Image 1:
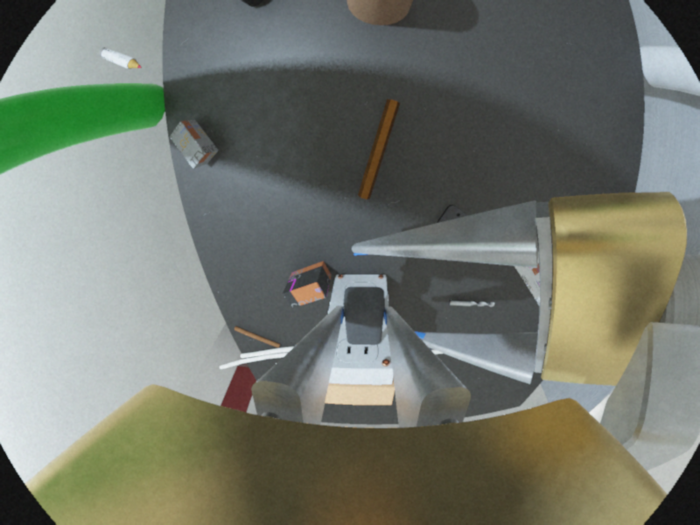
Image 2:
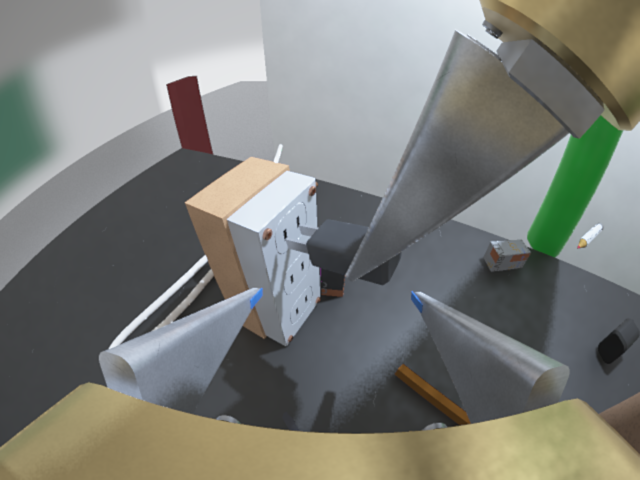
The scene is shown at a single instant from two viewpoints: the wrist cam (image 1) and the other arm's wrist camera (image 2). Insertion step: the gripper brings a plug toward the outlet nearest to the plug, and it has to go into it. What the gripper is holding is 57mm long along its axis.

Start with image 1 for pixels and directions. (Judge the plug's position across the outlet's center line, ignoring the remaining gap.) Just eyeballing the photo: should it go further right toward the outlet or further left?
It should go further left.
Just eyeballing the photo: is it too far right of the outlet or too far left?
It's too far right.
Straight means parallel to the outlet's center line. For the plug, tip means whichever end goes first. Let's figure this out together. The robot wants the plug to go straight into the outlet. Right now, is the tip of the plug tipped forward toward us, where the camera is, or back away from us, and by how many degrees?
Back away from us, 10 degrees.
